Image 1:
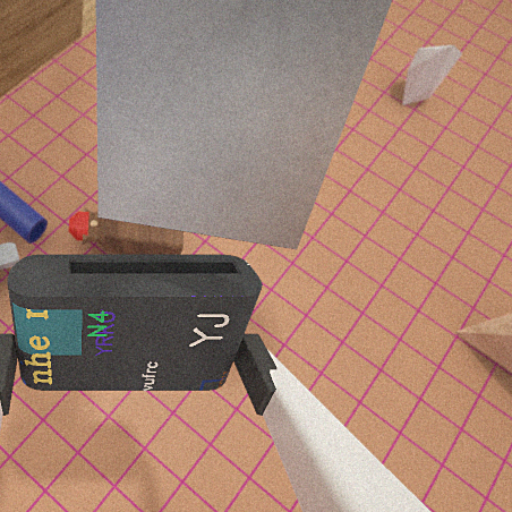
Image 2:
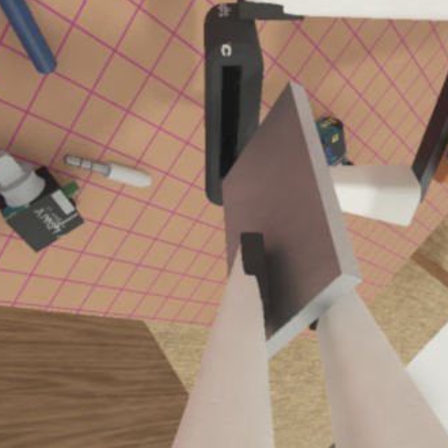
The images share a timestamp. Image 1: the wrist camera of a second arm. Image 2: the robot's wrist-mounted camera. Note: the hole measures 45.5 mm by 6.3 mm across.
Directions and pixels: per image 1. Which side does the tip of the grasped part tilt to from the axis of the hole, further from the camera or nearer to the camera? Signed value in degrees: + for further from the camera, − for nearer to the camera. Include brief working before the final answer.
If it were straight, the grasped part would be seen about 66° from end-on
It's seen about 64° from end-on
Its rear end leans 66 - 64 = 2° nearer to the camera, so its tip points further from the camera
Answer: 2

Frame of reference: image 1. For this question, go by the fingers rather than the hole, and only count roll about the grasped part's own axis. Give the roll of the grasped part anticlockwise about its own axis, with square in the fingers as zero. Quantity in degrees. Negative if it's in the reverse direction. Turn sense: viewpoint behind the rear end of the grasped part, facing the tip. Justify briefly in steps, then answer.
Across its tip, its midline runs from [102, 213] to [297, 244]
Square in the fingers, that would run from [94, 232] to [288, 222]
So it's rolled about 26° clockwise
Answer: -26

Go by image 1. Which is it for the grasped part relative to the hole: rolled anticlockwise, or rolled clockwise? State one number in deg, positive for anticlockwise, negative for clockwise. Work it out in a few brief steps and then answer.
Across its tip, its midline runs from [102, 213] to [297, 244]
Matched to the hole, that would run from [94, 232] to [289, 223]
So it's rolled about 26° clockwise
Answer: -26

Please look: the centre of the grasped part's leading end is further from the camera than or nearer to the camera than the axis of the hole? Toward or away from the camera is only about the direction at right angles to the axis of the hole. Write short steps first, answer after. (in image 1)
Image 1: tip at [191, 227], hole at [153, 266]
Image 2: tip at [259, 139], hole at [229, 127]
Let g be the gap along the axis, d the offset away from image 1's camera, and s the offset to the right in image 1
s ≈ 7.4 mm
In image 1 it looks 9.7 mm out along the axis: 0.86 g + 0.5 d - 0.02 s = 9.7
In image 2 it looks 9.5 mm across the axis (right is positive): -0.93 d + 0.36 s = 9.5
Solving: g = 15.7 mm, d = -7.4 mm
Answer: Nearer

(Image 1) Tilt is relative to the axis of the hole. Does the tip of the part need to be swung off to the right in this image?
No.

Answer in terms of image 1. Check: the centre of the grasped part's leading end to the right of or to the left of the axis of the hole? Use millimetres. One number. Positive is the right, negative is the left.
7.4
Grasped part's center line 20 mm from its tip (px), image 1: [207, 131]
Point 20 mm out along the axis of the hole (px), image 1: [164, 193]
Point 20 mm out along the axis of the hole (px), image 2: [232, 159]
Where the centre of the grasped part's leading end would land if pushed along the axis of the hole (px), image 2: [255, 114]
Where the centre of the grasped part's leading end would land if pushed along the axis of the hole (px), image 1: [178, 284]
